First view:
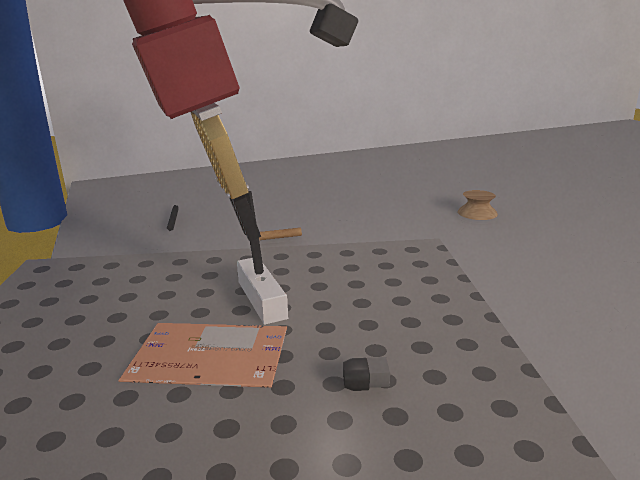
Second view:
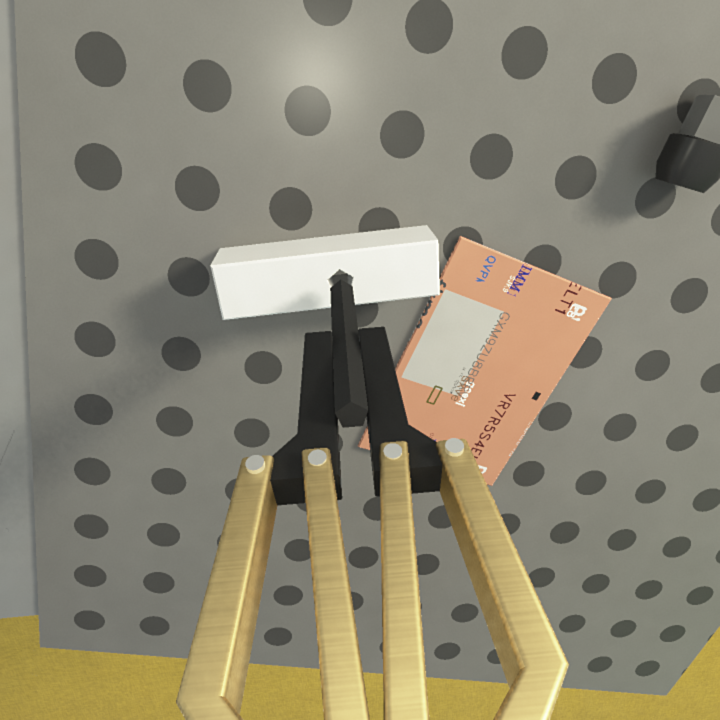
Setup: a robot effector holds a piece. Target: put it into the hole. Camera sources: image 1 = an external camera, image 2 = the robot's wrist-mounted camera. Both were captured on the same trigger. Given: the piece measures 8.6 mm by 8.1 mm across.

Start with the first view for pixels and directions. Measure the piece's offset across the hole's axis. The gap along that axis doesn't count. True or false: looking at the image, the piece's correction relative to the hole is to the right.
True
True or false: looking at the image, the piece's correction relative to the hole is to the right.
True
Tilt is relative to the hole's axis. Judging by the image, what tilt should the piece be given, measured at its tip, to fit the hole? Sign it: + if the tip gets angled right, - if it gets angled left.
-4°
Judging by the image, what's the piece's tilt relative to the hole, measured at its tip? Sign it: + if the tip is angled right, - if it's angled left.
4°
